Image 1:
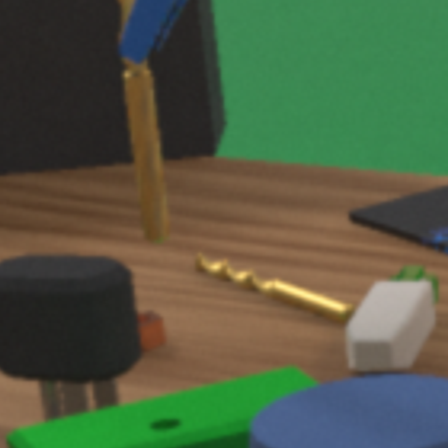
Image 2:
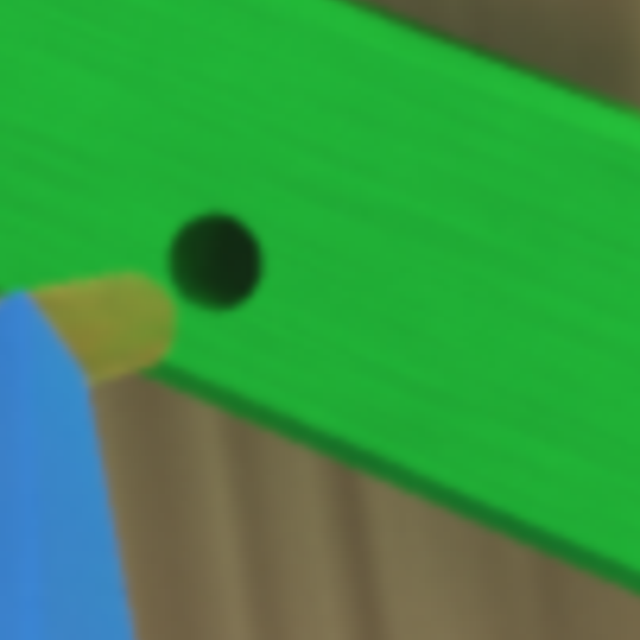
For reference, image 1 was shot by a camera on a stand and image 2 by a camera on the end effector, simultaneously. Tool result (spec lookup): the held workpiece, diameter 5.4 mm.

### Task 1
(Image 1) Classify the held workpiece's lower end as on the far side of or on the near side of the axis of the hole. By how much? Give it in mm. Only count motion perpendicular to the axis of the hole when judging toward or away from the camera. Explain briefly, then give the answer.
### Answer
Image 1: leading end at (157, 239), hole at (165, 424)
Image 2: leading end at (131, 321), hole at (215, 262)
Let g be the gap along the axis, d the offset away from image 1's camera, and s the offset to the right in image 1
s ≈ 3.3 mm
In image 1 it looks 37.2 mm out along the axis: 0.94 g + 0.33 d = 37.2
In image 2 it looks 5.5 mm out along the axis: 0.22 g - 0.79 d - 0.58 s = 5.5
Solving: g = 39.1 mm, d = 1.5 mm
=> Far side, 1.5 mm
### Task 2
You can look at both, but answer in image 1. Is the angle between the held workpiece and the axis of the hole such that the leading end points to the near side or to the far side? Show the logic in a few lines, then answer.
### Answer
If it were straight, the held workpiece would be seen about 75° from end-on
It's seen about 76° from end-on
Its tail end leans 76 - 75 = 1° to the far side, so its leading end points to the near side
=> Near side
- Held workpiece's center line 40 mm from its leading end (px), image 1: (133, 40)
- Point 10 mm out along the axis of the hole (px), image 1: (159, 378)
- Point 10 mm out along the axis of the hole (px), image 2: (183, 271)
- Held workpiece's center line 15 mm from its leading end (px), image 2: (70, 336)
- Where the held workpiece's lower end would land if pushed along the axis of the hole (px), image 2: (264, 279)
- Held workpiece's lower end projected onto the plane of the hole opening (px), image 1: (180, 420)
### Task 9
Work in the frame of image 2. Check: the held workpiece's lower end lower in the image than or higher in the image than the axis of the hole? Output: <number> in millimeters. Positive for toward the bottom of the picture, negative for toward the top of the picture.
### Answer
1.1
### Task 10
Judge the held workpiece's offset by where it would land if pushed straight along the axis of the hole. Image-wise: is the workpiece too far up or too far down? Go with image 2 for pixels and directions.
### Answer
Too far down
